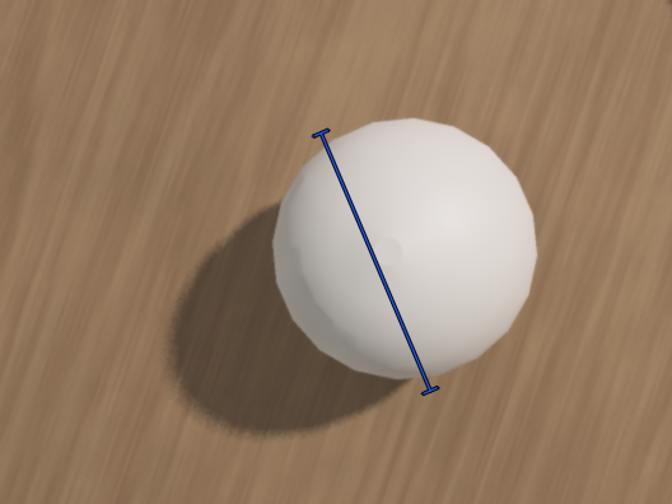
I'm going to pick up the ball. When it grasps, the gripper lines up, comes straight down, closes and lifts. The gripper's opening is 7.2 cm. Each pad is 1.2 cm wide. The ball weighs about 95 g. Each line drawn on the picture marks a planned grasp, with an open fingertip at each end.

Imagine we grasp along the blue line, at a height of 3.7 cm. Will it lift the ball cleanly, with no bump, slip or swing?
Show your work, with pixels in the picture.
Open fingertips: (321, 133) and (430, 390)
Way in: clear.
The fingers overlap it by 3.0 cm from their tips.
Width at the pads: 6.5 cm
Once gripped, the pads press on it about 10° from head-on.
Weight: about 95 g
Center of mass: (407, 248), 0.9 cm horizontally from the middle of where it's gripped
The pads can hold that.
Answer: Yes.
